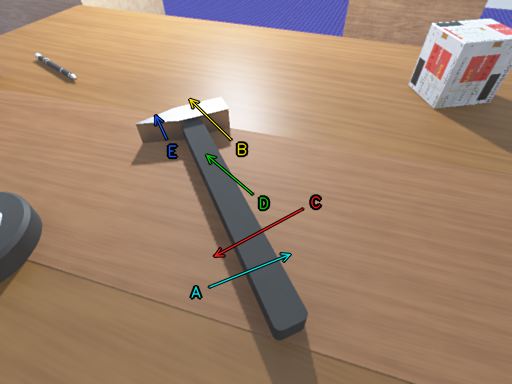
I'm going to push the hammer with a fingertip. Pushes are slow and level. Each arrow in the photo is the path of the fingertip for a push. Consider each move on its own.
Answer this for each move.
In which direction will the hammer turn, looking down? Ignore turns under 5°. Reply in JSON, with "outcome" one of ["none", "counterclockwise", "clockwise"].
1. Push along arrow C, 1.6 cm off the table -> {"outcome": "clockwise"}
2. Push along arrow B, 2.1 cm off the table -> {"outcome": "counterclockwise"}
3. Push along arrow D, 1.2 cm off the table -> {"outcome": "clockwise"}
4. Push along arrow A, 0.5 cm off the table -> {"outcome": "counterclockwise"}
